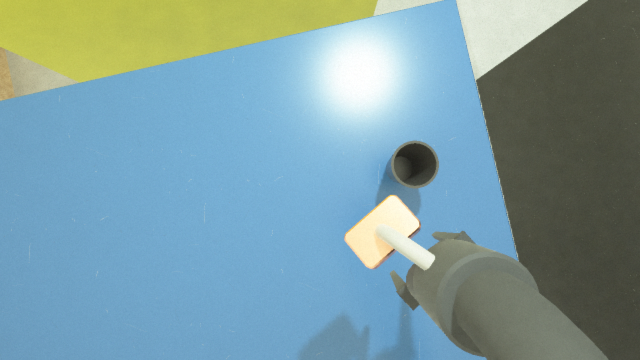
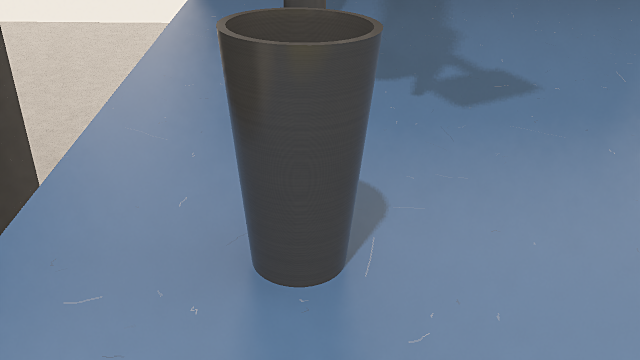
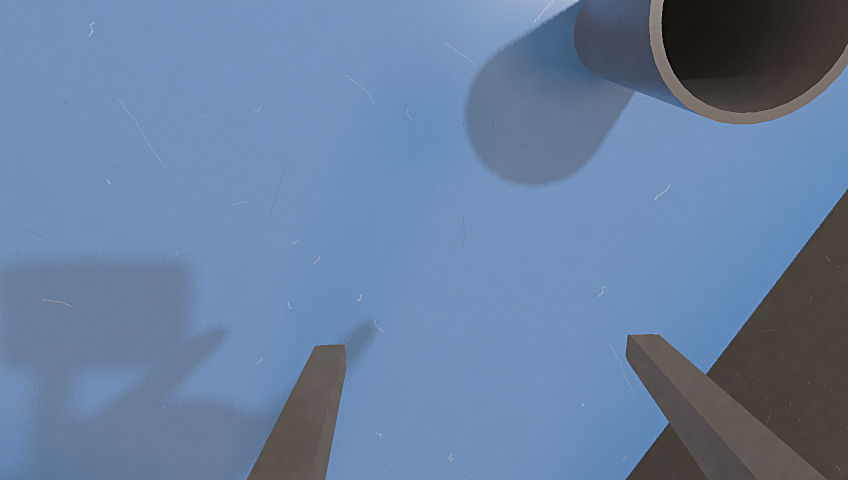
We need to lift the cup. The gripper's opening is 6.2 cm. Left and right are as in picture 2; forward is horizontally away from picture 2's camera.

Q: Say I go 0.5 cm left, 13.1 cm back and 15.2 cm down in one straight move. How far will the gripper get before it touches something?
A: About 8.2 cm
